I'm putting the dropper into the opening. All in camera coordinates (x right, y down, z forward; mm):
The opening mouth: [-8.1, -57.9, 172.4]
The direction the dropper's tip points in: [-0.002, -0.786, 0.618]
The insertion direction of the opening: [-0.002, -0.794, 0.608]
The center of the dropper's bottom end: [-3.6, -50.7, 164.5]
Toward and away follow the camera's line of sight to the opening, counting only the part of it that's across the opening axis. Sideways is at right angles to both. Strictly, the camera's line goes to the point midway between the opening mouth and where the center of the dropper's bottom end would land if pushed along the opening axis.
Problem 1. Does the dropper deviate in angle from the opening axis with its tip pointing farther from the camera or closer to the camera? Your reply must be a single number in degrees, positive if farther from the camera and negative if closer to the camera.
1

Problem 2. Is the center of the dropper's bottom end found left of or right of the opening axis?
Right

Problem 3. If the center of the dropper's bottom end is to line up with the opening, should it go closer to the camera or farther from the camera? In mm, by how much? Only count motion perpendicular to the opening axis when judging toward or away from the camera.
Farther, 2.1 mm

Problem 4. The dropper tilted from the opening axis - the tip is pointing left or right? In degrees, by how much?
0°
